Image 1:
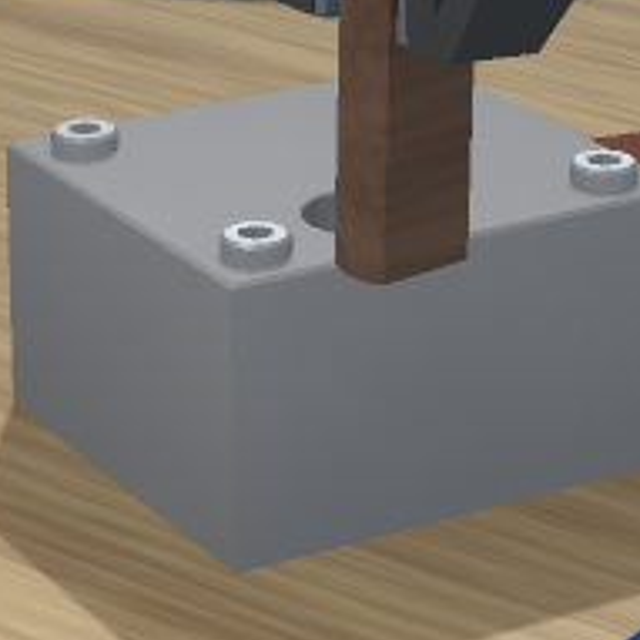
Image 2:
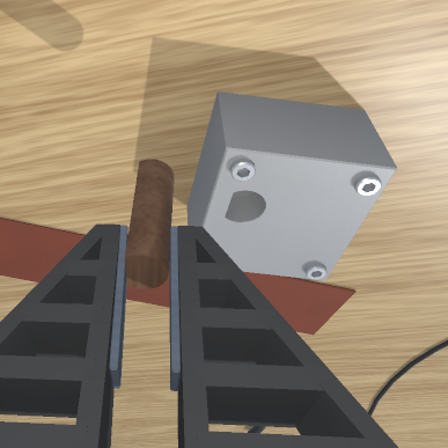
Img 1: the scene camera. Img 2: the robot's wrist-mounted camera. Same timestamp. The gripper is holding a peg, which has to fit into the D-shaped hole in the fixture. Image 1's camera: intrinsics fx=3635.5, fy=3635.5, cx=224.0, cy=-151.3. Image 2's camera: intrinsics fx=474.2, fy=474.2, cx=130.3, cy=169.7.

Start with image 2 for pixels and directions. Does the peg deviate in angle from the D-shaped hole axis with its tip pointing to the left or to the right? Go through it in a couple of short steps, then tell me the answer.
Tip at [152, 176]
20 mm back along its center line: [144, 239]
If it were straight, that would be at [150, 240]
The difference has a component of 4.9 px to the left
At about 4.77 px/mm, that's 4.9 / 4.77 = 1.0 mm
Its back end leans asin(1.0 / 20) = 3° that way, so its tip points to the right
Final answer: right

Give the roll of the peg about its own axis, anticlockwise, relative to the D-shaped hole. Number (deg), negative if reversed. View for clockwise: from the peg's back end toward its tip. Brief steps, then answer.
Across its tip, its midline runs from [134, 175] to [169, 177]
Matched to the D-shaped hole, that would run from [134, 173] to [169, 178]
So it's rolled about 8° anticlockwise
Final answer: 8

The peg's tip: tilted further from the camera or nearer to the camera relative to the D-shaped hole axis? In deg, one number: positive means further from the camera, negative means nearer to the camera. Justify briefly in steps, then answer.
If it were straight, the peg would be seen about 42° from end-on
It's seen about 41° from end-on
Its back end leans 42 - 41 = 1° nearer to the camera, so its tip points further from the camera
Final answer: 1

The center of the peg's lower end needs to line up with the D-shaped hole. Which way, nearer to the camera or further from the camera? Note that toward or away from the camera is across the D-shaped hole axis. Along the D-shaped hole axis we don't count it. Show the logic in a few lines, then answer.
Image 2: tip at [152, 176], D-shaped hole at [242, 207]
Image 1: tip at [401, 259], D-shaped hole at [370, 211]
Let g be the gap along the axis, d the offset away from image 2's camera, and s the offset to the right in image 2
s ≈ -22.2 mm
In image 2 it looks -10.5 mm out along the axis: 0.72 g + 0.69 d + 0.08 s = -10.5
In image 1 it looks 2.4 mm across the axis (right is positive): 0.69 d - 0.72 s = 2.4
Solving: g = 6.7 mm, d = -19.7 mm
Final answer: further
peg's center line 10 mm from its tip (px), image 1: [404, 142]
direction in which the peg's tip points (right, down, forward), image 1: [-0.01, 0.96, 0.30]
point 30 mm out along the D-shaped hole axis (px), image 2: [259, 303]
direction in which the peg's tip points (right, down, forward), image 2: [0.11, -0.64, 0.76]
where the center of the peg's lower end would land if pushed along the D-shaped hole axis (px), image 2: [152, 158]
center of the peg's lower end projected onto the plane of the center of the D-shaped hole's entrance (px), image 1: [401, 339]
